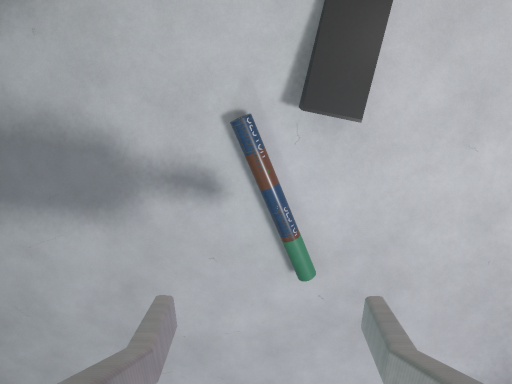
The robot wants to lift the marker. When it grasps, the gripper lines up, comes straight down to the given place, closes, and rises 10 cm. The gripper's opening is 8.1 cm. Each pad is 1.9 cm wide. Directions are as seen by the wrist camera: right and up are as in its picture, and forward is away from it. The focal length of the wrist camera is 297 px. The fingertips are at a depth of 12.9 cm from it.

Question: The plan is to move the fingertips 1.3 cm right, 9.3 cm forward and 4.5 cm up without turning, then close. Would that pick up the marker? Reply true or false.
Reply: false
